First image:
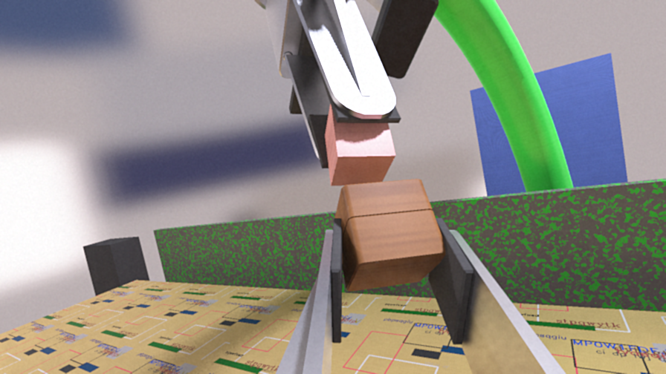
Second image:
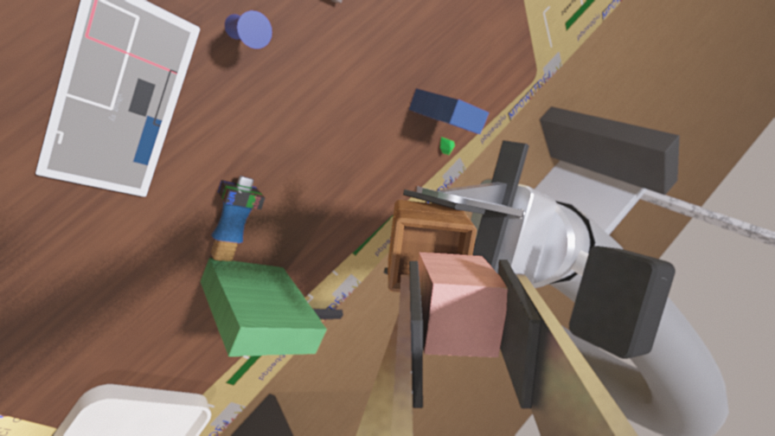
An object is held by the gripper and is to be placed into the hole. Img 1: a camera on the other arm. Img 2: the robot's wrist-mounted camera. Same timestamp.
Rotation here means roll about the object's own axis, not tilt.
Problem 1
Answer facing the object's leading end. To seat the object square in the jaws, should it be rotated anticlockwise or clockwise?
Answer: clockwise

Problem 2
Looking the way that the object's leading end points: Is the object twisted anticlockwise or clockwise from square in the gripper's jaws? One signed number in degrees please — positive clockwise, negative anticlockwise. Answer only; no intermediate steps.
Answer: +7.2
